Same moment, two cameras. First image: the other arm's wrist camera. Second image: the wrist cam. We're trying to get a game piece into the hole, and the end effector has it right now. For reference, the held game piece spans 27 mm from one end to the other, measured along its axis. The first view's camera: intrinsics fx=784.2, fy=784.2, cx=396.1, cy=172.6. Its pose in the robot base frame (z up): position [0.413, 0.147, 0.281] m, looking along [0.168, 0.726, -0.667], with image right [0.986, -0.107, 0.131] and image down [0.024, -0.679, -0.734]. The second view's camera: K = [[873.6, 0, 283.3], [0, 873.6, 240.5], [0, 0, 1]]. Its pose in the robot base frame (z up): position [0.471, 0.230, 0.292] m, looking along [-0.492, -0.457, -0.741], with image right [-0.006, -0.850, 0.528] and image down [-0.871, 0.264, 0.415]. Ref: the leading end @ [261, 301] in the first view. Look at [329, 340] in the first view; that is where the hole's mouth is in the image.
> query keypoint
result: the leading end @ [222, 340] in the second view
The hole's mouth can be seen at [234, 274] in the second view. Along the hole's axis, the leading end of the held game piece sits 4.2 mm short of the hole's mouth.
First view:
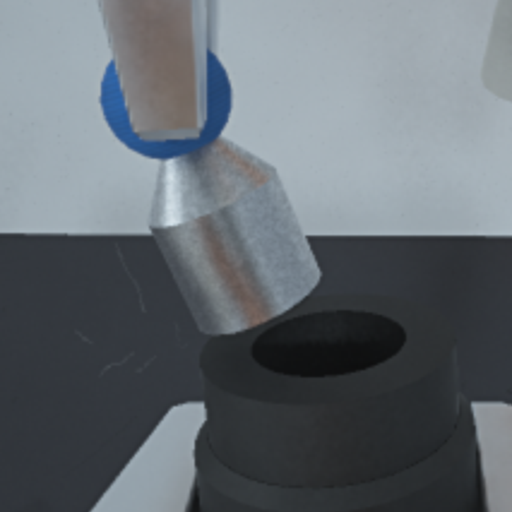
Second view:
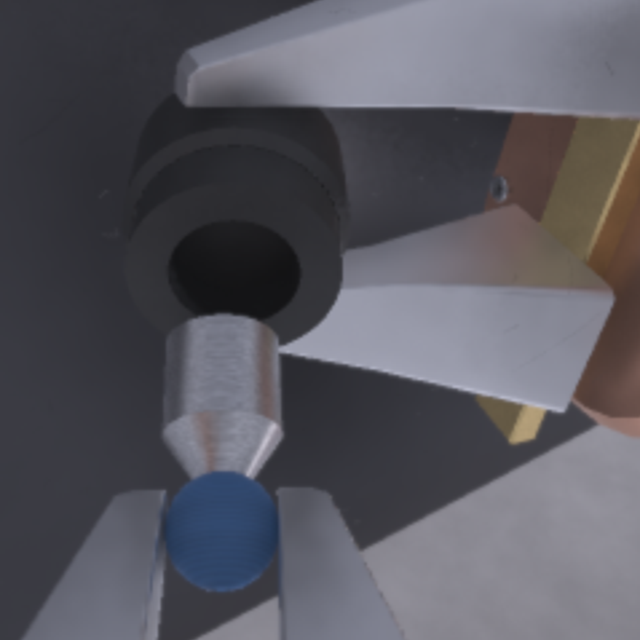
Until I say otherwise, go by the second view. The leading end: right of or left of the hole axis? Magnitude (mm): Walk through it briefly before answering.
Leading end at [222, 340], hole at [234, 274]
Gap along the axis ≈ 4.2 mm
Pushed straight in, it lands at [224, 316]
Its miss has a component of 8.1 px left
Scale that way ≈ 8.84 px/mm
Offset = 8.1 / 8.84 = 0.9 mm
Final answer: left, 0.9 mm
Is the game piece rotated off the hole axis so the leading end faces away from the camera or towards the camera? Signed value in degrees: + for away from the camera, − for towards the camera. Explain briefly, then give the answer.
Leading end at [222, 340]
20 mm back along its center line: [222, 518]
If it were straight, that would be at [213, 487]
The difference has a component of 39.1 px away from the camera
At about 6.62 px/mm, that's 39.1 / 6.62 = 5.9 mm
Its back end leans asin(5.9 / 20) = 17° that way, so its leading end points towards the camera
Final answer: -17
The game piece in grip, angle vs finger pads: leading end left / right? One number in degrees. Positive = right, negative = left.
-1
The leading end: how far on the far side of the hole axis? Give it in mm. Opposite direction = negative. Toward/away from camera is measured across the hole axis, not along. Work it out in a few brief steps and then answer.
The second view: leading end at [222, 340], hole at [234, 274]
The first view: leading end at [261, 301], hole at [329, 340]
Let g be the gap along the axis, d the offset away from the second view's camera, and s the offset to the right in the second view
s ≈ -0.9 mm
In the second view it looks 7.4 mm out along the axis: 0.62 g + 0.78 d + 0.01 s = 7.4
In the first view it looks 4.3 mm out along the axis: 0.91 g + 0.02 d - 0.41 s = 4.3
Solving: g = 4.2 mm, d = 6.2 mm
Final answer: 6.2
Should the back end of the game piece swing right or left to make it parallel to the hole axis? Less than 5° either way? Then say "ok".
ok
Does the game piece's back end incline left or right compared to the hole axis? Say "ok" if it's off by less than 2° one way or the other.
right
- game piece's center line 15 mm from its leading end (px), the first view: [196, 159]
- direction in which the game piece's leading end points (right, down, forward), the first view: [0.35, 0.90, 0.27]
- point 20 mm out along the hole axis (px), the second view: [227, 408]
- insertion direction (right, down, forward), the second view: [-0.02, -0.59, 0.81]
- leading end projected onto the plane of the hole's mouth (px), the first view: [265, 342]
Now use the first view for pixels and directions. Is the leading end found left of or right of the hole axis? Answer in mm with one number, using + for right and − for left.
-6.0
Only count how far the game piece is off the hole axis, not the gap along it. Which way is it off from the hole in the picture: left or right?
Left
